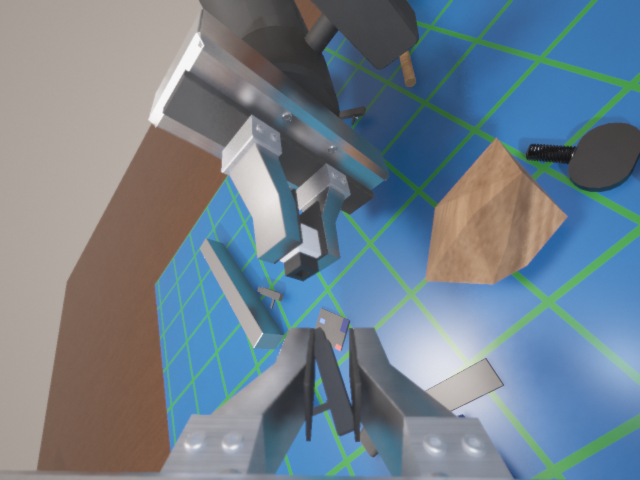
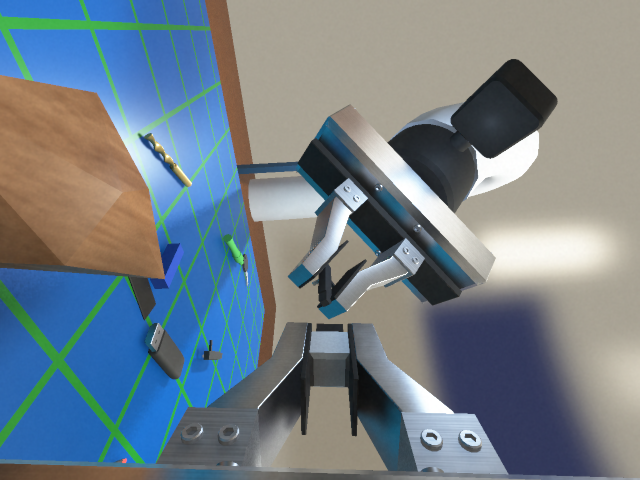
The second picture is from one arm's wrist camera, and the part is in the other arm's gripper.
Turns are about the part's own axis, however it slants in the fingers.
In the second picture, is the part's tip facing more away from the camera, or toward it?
Toward

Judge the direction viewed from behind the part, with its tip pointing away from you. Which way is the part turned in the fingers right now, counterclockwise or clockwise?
Counterclockwise

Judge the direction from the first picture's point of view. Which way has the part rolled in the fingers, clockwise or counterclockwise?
Counterclockwise

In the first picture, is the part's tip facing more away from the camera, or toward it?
Away
